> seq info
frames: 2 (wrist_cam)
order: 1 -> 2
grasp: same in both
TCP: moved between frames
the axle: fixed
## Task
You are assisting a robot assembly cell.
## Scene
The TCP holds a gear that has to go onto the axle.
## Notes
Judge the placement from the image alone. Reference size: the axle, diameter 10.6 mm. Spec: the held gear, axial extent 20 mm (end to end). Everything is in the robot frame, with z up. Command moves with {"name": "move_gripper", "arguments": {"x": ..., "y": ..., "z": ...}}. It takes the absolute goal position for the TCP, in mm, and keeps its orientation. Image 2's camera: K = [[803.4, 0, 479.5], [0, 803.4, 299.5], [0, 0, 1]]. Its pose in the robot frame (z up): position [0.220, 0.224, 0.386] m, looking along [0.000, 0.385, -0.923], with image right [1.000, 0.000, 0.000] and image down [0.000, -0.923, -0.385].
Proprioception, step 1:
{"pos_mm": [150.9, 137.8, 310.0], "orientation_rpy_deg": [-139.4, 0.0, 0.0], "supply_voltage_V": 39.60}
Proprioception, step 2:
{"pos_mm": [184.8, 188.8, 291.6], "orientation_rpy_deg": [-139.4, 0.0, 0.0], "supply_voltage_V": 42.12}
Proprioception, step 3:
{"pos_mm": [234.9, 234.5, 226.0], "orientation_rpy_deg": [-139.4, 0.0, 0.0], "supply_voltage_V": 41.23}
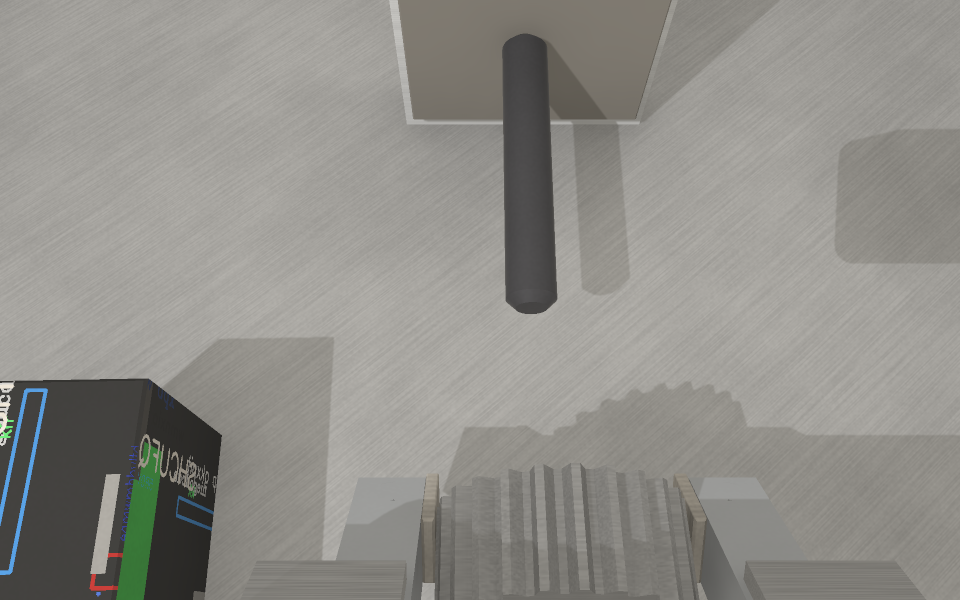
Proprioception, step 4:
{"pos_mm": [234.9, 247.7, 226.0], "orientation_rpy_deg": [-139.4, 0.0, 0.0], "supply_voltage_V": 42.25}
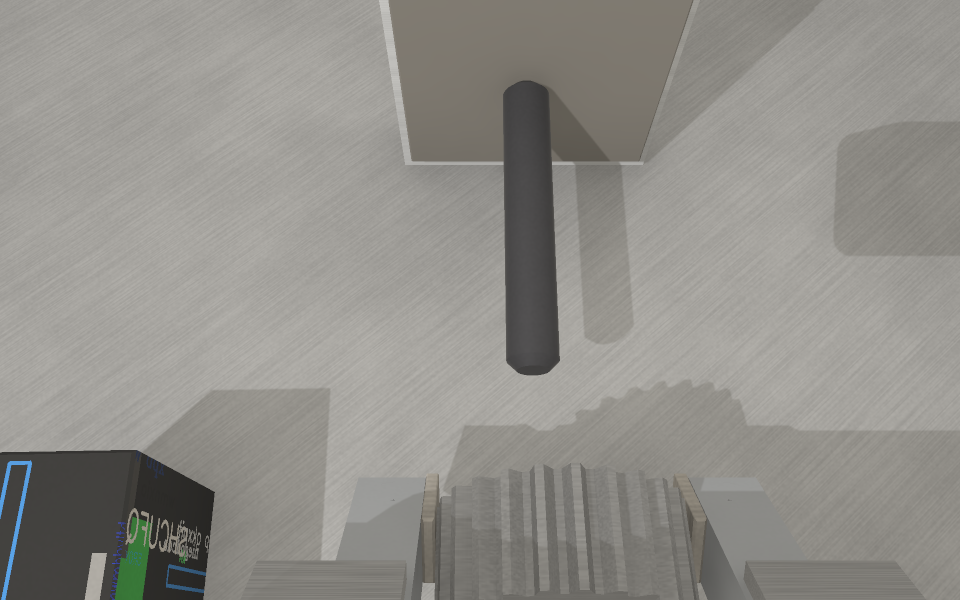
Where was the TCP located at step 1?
[150.9, 137.8, 310.0]
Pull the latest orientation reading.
[-139.4, 0.0, 0.0]
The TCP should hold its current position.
{"name": "move_gripper", "arguments": {"x": 234.9, "y": 247.7, "z": 226.0}}
